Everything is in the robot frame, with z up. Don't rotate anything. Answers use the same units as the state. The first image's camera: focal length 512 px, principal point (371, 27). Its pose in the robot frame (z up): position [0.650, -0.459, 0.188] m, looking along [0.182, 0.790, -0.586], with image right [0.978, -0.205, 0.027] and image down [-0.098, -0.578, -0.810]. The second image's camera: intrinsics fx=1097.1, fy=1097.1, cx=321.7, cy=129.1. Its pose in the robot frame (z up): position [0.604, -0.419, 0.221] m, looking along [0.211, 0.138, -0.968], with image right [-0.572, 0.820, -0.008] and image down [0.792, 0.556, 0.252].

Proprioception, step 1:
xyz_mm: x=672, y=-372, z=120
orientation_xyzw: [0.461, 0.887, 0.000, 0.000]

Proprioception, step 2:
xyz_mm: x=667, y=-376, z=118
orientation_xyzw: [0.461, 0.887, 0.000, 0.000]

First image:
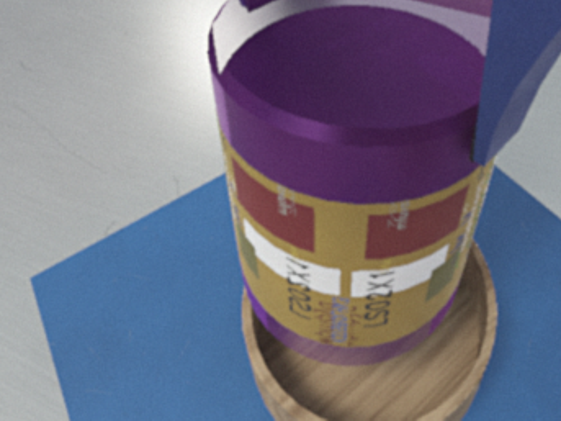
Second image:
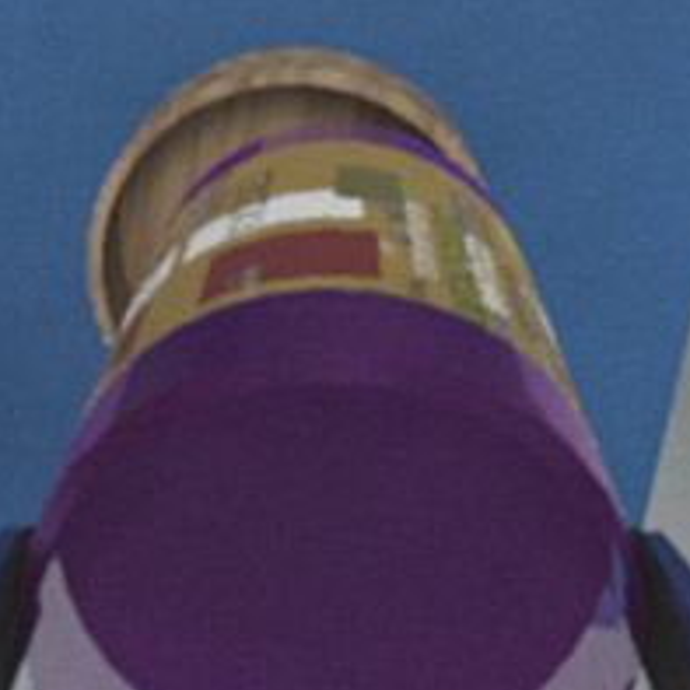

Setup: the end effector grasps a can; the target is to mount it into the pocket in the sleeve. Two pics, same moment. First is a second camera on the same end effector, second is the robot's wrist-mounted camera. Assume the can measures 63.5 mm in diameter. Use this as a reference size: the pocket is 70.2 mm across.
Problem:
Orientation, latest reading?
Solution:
[0.461, 0.887, 0.000, 0.000]

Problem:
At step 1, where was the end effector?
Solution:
x=672, y=-372, z=120

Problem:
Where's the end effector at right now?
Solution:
x=667, y=-376, z=118

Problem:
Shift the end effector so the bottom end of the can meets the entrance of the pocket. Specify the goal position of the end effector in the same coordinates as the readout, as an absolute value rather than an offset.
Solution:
x=671, y=-383, z=108

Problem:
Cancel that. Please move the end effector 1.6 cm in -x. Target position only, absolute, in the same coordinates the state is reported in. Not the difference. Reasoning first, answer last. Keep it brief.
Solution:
Now at x=667, y=-376, z=118
Move by x=-16, y=0, z=0
x: 667 - 16 = 651
y: -376 + 0 = -376
z: 118 + 0 = 118
Answer: x=651, y=-376, z=118
